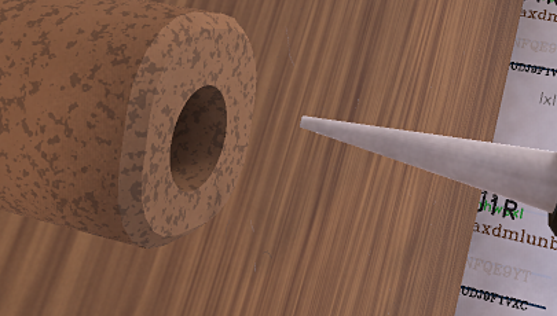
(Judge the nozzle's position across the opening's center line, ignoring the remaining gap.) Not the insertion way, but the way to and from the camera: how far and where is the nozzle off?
10 mm too far from the camera
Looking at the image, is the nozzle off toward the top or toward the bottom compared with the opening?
It's off toward the top of the image.
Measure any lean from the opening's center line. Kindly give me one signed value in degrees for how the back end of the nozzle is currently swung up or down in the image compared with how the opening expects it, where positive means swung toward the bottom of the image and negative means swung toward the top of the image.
+2°
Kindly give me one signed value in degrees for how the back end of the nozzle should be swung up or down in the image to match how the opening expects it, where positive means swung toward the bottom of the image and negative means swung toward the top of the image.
-2°
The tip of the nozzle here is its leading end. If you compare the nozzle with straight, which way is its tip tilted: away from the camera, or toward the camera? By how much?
Toward the camera, 9 degrees
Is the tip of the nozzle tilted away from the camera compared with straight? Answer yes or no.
no
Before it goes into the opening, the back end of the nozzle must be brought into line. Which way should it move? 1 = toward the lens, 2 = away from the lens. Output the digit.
1
